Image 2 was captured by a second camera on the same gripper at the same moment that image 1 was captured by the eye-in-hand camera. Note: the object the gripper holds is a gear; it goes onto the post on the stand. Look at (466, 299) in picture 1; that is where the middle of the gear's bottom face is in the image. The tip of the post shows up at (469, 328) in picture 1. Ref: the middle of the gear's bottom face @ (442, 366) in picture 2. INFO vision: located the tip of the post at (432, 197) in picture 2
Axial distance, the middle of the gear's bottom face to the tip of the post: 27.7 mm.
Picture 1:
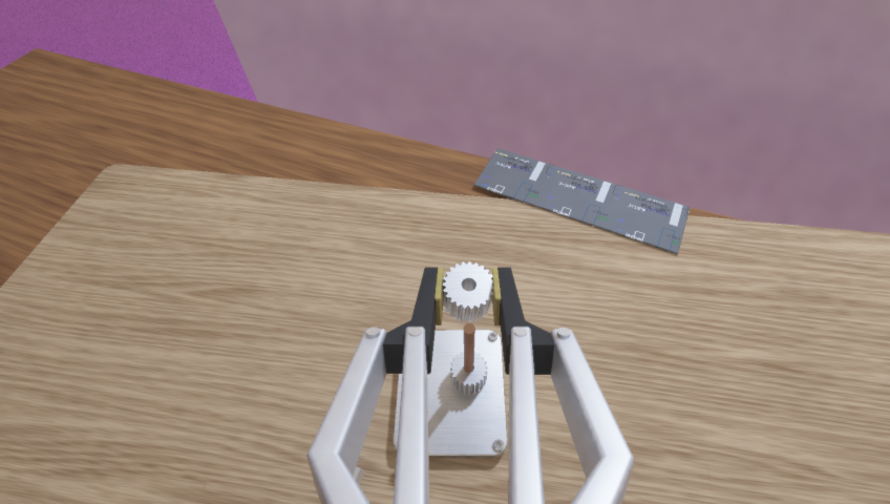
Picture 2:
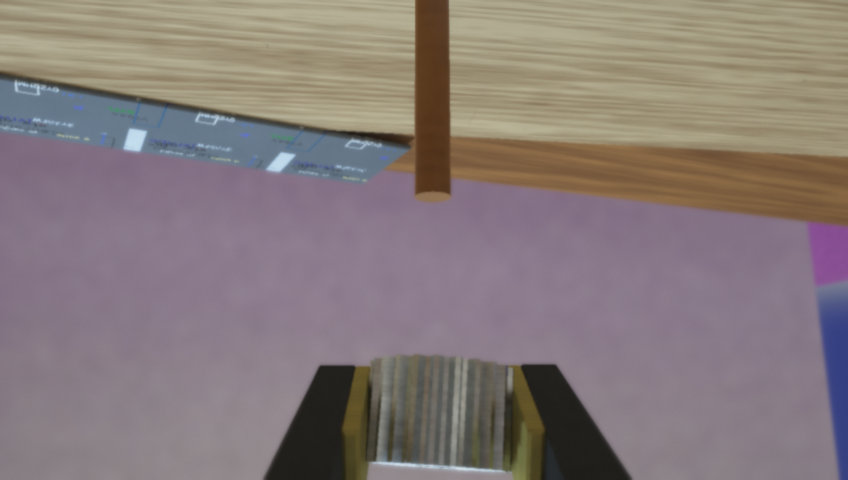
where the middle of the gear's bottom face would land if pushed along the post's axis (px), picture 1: (466, 327)
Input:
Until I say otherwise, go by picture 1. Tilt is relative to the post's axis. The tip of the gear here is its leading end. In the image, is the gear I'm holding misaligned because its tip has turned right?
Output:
No
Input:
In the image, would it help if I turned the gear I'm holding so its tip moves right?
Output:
Yes
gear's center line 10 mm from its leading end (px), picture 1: (468, 289)
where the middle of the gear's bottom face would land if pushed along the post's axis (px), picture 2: (441, 198)
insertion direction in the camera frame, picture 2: [0.00, -0.97, 0.23]
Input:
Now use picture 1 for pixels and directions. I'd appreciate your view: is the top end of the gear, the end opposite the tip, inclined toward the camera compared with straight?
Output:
Yes
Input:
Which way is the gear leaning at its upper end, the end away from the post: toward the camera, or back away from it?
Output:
Toward the camera
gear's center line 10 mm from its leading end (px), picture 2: (438, 431)
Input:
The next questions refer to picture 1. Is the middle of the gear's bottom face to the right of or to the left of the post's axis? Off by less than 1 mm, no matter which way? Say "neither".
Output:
left
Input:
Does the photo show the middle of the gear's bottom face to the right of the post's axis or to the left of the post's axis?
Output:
left
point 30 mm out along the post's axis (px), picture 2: (433, 381)
